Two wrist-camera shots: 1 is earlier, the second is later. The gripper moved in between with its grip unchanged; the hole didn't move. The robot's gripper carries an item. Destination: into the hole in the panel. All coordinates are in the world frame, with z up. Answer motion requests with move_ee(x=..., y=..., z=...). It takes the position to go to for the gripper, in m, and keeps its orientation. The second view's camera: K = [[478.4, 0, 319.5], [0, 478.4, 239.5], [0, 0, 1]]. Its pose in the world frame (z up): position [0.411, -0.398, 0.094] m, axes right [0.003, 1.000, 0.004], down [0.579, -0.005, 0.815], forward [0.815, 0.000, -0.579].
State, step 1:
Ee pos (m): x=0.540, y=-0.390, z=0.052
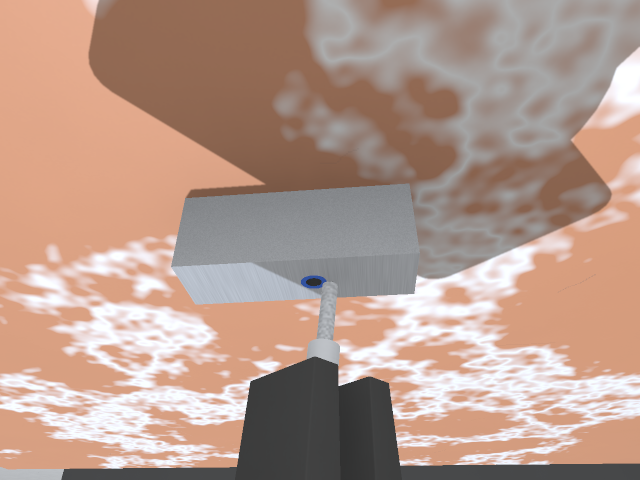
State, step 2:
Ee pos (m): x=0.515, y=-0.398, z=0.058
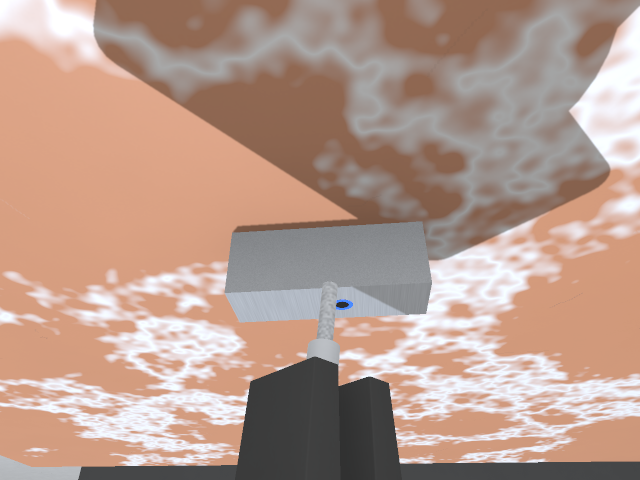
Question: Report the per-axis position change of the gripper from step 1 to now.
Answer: x=-0.025, y=-0.008, z=0.006
